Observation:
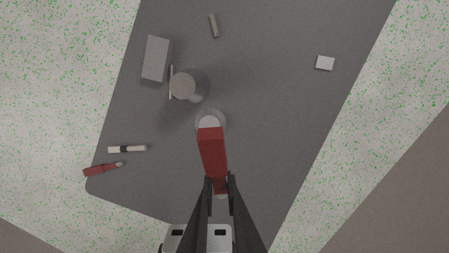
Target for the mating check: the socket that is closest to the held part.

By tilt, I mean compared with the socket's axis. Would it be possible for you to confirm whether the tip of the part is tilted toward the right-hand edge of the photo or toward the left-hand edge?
It is tilted toward the right-hand edge.
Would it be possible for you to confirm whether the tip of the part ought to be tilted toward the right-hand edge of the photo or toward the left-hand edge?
It ought to be tilted toward the left-hand edge.
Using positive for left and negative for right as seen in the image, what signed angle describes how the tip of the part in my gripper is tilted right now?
-5°
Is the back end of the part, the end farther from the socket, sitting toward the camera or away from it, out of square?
Toward the camera
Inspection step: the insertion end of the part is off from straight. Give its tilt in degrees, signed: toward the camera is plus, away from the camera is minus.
-23°
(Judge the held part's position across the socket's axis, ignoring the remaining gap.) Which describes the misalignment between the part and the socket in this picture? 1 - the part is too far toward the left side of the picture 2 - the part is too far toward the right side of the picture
2
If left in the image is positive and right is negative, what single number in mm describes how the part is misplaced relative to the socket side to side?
-2 mm
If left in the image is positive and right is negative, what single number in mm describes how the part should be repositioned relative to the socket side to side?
+2 mm
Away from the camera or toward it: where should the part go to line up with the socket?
Toward it
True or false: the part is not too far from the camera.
False
